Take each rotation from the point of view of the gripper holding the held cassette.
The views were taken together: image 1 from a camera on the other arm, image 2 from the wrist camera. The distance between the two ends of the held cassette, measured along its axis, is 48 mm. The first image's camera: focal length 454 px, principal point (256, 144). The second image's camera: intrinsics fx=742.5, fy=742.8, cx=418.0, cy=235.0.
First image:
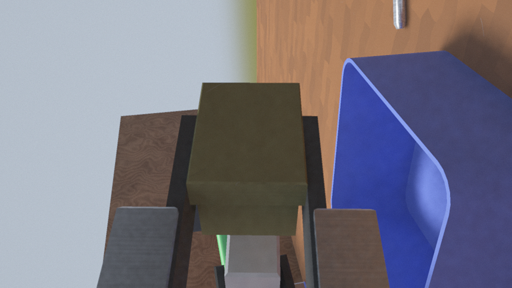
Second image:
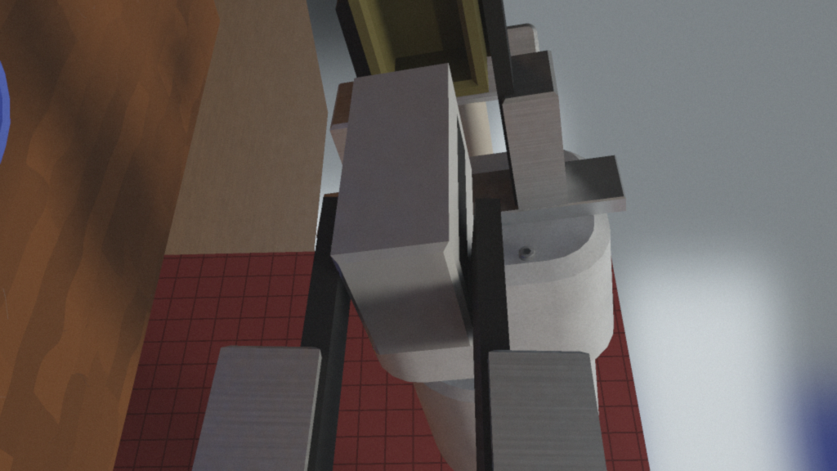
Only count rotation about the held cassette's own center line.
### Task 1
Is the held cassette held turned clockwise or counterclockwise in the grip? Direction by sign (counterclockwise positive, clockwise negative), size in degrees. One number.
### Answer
12

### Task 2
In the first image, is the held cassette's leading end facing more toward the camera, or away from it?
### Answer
toward
